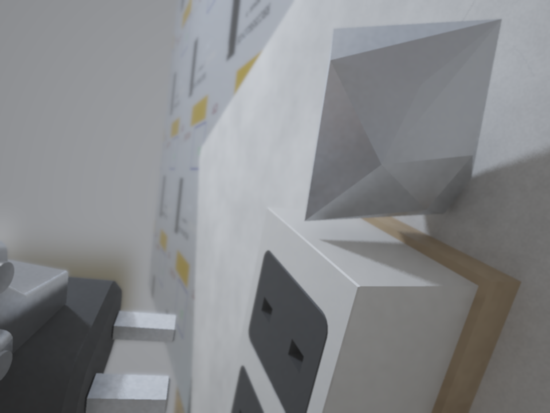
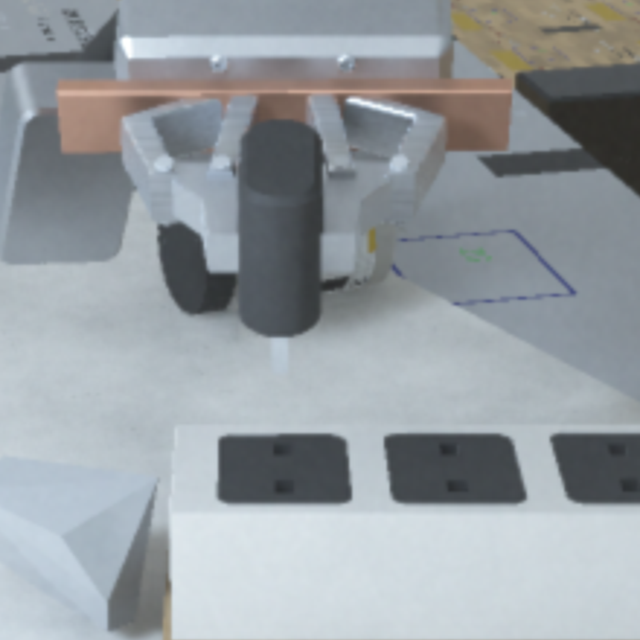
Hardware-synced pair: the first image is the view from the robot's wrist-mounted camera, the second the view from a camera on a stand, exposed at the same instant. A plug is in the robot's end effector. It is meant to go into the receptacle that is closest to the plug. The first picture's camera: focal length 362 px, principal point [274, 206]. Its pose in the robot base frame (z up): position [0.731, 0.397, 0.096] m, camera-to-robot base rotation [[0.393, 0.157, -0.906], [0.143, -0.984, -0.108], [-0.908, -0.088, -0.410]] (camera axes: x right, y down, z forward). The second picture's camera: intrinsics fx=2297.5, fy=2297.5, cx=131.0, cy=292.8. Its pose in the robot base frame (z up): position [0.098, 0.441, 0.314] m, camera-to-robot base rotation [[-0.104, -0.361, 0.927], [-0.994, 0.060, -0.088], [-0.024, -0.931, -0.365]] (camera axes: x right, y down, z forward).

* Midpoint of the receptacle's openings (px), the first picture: [279, 330]
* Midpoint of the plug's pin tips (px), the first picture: [172, 357]
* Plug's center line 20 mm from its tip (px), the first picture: [79, 353]
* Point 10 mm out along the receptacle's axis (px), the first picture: [247, 332]
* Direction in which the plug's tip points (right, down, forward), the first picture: [0.96, 0.14, 0.24]
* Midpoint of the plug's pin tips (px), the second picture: [280, 344]
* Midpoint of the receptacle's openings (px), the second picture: [283, 467]
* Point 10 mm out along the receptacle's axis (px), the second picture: [283, 433]
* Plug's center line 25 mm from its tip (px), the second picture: [280, 263]
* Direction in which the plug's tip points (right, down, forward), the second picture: [0.03, 0.85, 0.53]
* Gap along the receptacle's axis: 32 mm
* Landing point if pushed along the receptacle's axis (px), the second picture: [280, 453]
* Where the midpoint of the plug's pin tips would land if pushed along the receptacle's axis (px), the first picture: [292, 348]

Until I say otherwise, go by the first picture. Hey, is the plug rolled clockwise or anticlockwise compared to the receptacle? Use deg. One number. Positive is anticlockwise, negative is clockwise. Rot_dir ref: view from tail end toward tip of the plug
-2

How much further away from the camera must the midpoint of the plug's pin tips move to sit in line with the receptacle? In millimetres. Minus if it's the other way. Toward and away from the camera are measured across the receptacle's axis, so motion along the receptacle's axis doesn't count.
7

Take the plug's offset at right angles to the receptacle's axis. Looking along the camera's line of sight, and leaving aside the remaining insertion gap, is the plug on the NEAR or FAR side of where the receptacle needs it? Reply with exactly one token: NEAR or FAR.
NEAR

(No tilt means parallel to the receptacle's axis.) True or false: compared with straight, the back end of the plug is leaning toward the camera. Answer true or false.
false

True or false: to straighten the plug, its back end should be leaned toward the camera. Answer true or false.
true

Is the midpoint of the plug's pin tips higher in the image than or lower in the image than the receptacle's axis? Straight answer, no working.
Lower

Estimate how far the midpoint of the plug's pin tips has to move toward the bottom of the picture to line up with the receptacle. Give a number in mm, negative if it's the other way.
-5

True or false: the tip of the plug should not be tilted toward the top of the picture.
False

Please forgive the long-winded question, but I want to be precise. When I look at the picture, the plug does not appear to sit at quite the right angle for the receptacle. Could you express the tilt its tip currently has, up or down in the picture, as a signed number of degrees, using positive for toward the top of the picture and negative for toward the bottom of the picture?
-7°

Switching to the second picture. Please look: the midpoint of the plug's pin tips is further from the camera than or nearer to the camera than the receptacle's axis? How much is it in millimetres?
9 mm further

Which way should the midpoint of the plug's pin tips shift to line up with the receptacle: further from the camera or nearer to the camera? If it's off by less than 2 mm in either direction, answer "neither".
Nearer
